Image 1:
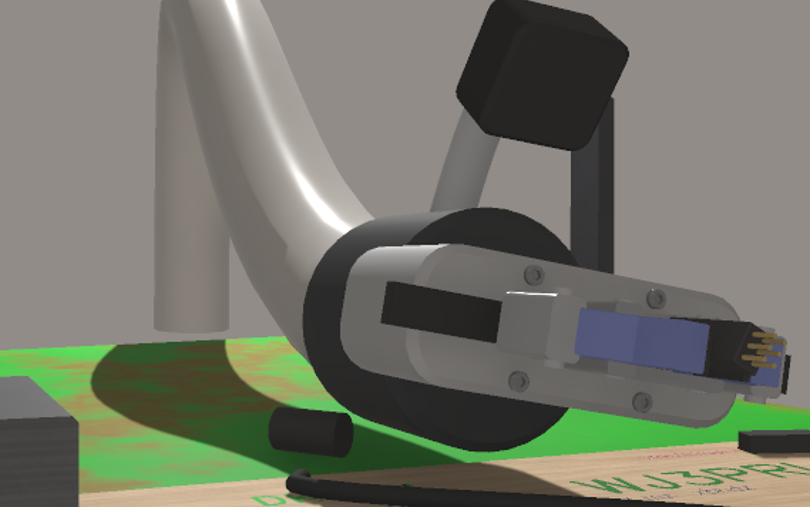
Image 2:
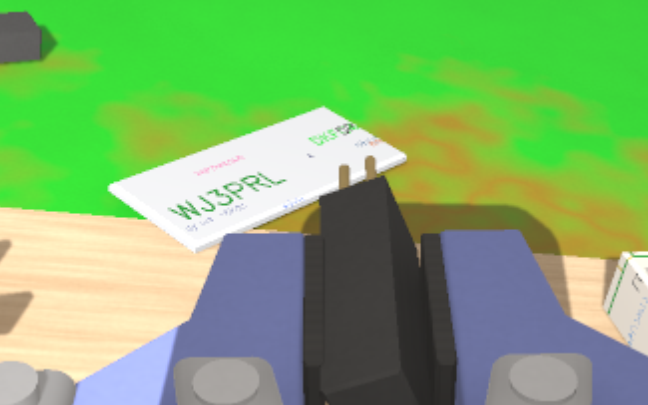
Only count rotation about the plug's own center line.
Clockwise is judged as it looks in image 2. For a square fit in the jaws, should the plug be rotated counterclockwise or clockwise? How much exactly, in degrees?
Clockwise, 21 degrees
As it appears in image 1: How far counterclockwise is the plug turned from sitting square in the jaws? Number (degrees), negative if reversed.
-21
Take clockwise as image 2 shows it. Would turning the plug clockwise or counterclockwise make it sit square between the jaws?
Clockwise
